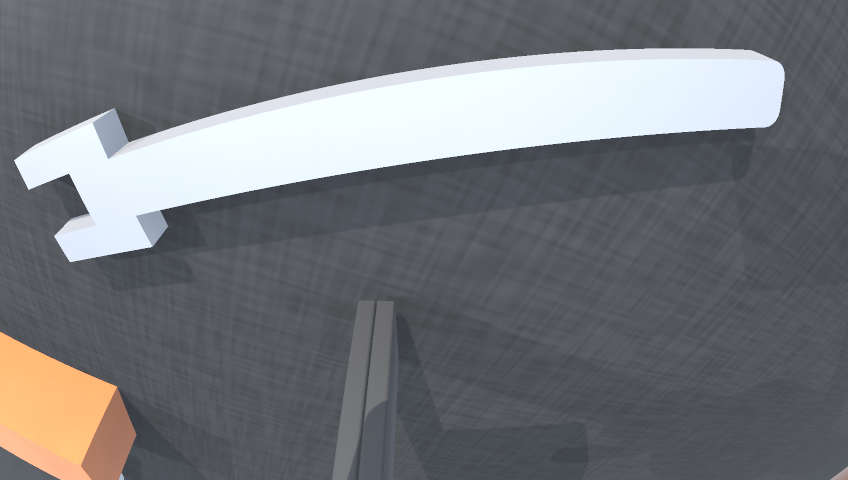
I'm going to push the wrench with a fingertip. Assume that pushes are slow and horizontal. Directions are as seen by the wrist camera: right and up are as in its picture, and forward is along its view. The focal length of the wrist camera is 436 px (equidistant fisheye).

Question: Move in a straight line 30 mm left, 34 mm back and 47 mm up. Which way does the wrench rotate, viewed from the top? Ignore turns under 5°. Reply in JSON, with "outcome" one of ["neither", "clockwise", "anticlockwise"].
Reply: {"outcome": "clockwise"}

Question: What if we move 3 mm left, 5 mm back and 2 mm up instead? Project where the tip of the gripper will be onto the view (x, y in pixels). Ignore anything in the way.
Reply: (366, 328)

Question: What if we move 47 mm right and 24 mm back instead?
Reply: (619, 351)

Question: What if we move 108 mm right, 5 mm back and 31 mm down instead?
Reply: (759, 417)

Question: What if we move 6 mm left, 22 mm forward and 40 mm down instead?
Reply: (369, 442)

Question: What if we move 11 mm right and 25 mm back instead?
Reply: (429, 361)
